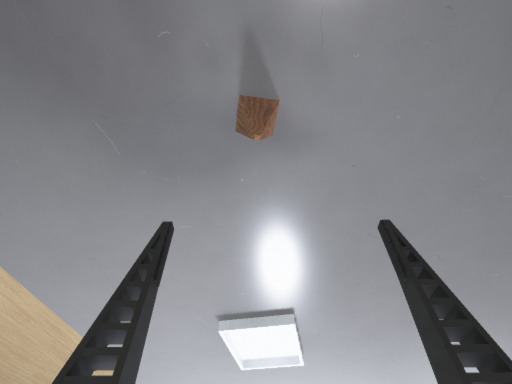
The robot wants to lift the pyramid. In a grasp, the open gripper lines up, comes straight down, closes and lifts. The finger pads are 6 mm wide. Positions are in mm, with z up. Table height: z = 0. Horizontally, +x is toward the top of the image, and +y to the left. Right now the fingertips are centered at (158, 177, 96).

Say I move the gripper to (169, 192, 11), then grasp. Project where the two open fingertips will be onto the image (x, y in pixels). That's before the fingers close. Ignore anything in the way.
(173, 124) and (323, 122)

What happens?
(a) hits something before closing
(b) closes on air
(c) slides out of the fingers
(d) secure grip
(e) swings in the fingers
d

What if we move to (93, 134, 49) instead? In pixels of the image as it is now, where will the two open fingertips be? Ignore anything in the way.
(257, 238) and (394, 236)

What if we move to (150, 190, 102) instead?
(147, 246) and (352, 244)

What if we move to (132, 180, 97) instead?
(175, 258) and (361, 257)

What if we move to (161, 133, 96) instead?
(261, 220) and (469, 218)

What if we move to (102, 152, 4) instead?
(235, 190) and (356, 189)

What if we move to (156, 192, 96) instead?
(144, 227) and (348, 226)

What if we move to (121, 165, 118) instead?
(200, 303) and (395, 302)

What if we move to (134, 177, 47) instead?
(194, 197) and (346, 196)
